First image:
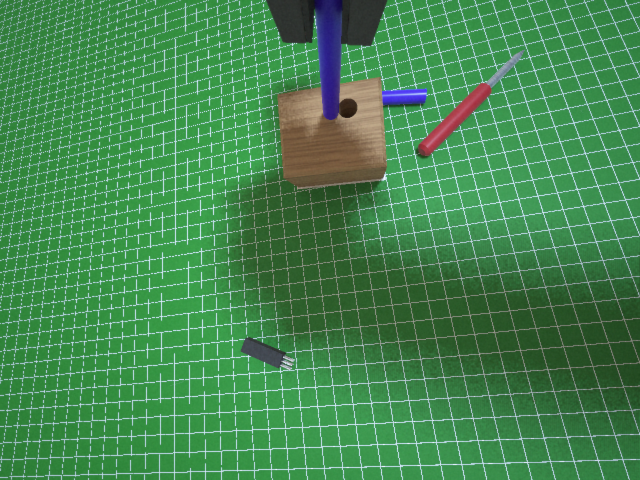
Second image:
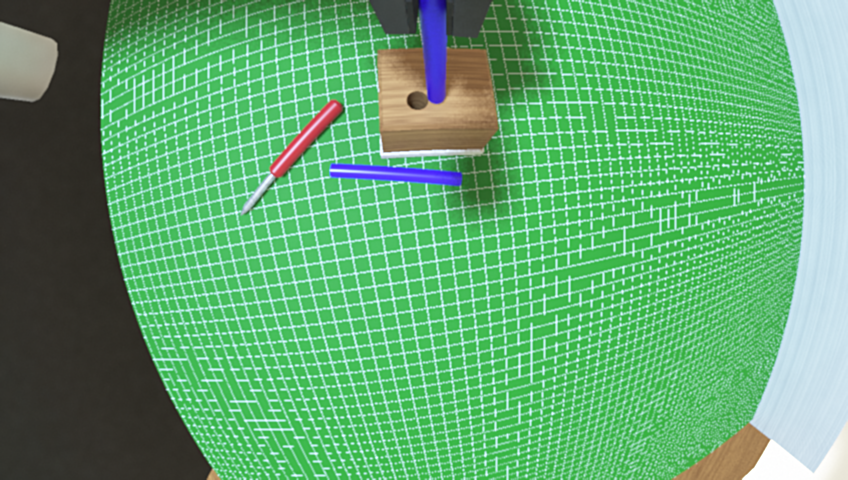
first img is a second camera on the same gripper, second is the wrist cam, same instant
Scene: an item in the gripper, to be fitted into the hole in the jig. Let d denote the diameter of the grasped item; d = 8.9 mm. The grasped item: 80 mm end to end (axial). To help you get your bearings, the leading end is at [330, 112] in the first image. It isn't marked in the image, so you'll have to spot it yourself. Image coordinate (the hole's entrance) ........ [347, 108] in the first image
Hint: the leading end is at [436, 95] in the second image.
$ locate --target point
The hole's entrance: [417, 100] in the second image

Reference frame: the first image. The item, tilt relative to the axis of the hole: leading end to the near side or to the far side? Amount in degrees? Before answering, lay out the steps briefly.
Leading end at [330, 112]
50 mm back along its center line: [329, 48]
If it were straight, that would be at [313, 55]
The difference has a component of 1.5 px to the far side
At about 2.63 px/mm, that's 1.5 / 2.63 = 0.6 mm
Its back end leans asin(0.6 / 50) = 1° that way, so its leading end points to the near side
So: Near side, 1°

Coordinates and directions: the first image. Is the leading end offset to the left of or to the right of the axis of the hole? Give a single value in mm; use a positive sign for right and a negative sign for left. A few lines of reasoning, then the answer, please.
Leading end at [330, 112], hole at [347, 108]
Gap along the axis ≈ 1.7 mm
Pushed straight in, it lands at [331, 113]
Its miss has a component of 17.2 px left
Scale that way ≈ 1.81 px/mm
Offset = 17.2 / 1.81 = 9.5 mm
So: -9.5

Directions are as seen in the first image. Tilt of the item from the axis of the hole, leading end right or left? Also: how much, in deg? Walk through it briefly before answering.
Leading end at [330, 112]
50 mm back along its center line: [329, 48]
If it were straight, that would be at [313, 55]
The difference has a component of 17.7 px right
At about 2.7 px/mm, that's 17.7 / 2.7 = 6.6 mm
Its back end leans asin(6.6 / 50) = 8° that way, so its leading end points left
So: Left, 8°
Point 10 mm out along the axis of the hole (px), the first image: [346, 99]
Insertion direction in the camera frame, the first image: [0.17, -0.03, 0.98]
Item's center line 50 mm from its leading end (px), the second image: [434, 39]
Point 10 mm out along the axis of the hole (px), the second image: [418, 91]
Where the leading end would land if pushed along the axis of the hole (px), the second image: [435, 97]

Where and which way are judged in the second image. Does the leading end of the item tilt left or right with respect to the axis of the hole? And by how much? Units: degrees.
Right, 7°

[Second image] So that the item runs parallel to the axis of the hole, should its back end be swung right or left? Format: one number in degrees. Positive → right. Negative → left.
7
